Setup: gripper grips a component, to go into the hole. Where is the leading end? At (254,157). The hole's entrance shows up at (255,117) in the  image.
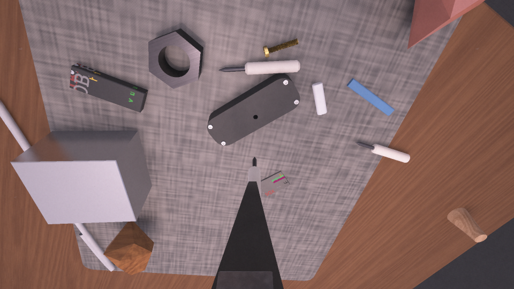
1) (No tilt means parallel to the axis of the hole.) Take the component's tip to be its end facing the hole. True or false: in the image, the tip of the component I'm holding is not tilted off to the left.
True
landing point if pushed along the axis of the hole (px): (253,148)
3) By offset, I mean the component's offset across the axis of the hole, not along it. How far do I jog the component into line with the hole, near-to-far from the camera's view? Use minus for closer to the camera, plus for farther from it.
-33 mm
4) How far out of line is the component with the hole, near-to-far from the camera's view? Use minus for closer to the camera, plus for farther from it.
+33 mm
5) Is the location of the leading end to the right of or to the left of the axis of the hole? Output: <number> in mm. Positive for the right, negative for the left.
-6
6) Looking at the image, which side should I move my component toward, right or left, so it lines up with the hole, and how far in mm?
Right, 6 mm
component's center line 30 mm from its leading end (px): (254,174)
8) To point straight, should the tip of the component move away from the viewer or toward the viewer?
toward
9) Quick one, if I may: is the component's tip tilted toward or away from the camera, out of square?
Away
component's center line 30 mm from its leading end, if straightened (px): (256,177)
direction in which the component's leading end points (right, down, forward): [0.00, -0.45, 0.89]
